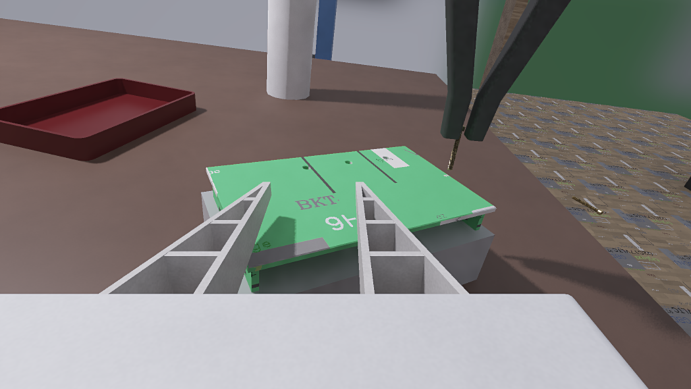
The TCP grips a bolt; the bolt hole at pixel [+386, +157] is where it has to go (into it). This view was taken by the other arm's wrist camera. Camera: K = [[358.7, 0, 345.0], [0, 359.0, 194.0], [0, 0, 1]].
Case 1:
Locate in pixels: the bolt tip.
[449, 169]
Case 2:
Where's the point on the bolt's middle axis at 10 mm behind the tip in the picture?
[454, 153]
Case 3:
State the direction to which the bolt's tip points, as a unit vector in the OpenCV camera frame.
[-0.14, 0.92, 0.37]
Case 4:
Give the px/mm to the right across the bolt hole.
1.6
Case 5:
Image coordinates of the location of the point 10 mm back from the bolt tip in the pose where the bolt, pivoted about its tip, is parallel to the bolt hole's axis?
[454, 153]
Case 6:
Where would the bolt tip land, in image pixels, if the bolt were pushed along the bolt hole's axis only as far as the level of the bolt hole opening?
[448, 175]
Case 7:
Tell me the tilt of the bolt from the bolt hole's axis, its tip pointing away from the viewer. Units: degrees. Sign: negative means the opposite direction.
-9
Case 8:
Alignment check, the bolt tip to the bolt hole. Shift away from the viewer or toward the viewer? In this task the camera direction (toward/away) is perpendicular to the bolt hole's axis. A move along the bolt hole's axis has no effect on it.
away
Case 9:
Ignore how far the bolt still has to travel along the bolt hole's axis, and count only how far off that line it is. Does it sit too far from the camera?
No.
